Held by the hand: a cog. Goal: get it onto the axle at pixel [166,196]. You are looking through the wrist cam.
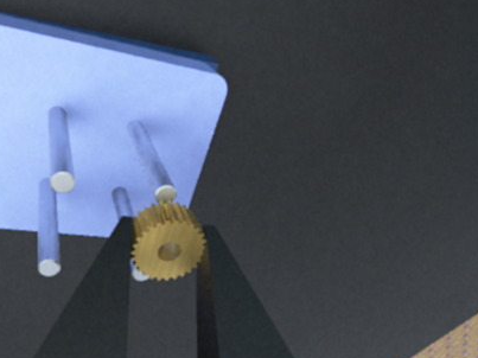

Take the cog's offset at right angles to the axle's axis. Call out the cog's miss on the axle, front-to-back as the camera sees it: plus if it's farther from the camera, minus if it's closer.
+10.3 mm

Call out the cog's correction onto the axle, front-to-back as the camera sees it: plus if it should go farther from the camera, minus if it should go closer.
-10.3 mm

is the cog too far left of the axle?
yes

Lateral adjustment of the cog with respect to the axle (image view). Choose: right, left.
Right
